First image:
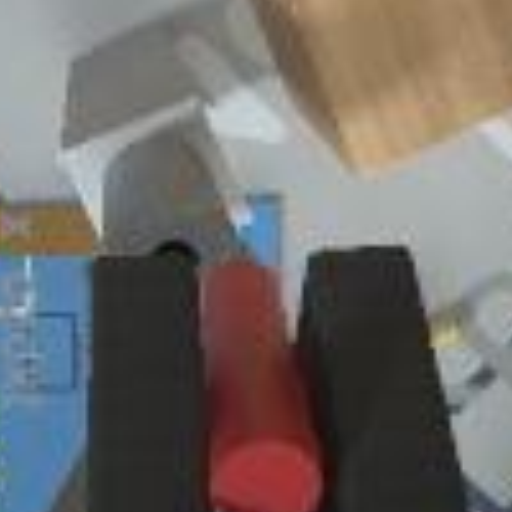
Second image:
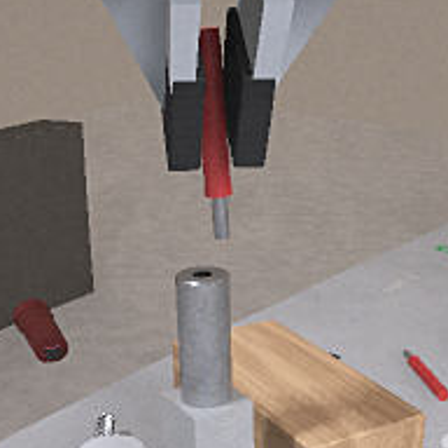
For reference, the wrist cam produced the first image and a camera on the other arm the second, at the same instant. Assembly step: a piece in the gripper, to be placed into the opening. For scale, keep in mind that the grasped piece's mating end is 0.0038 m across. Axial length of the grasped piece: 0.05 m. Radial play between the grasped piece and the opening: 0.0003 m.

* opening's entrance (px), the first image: (173, 262)
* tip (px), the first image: (237, 264)
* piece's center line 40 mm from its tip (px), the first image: (258, 426)
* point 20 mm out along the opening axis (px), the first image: (187, 326)
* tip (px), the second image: (222, 237)
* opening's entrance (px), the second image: (202, 274)
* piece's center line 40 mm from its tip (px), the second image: (208, 71)
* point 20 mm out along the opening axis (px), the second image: (200, 192)
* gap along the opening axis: 8 mm
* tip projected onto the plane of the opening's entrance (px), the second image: (222, 270)
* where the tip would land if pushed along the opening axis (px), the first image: (228, 241)
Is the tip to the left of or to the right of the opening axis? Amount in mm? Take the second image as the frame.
right, 5 mm
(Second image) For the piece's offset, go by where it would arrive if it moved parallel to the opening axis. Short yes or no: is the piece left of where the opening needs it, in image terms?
No
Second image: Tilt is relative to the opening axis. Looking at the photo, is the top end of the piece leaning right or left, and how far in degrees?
Left, 4°
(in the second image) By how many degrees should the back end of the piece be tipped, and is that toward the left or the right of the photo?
4°, toward the right.
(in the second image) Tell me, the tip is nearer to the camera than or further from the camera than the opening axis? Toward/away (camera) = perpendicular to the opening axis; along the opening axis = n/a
further
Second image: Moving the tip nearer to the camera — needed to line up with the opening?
yes
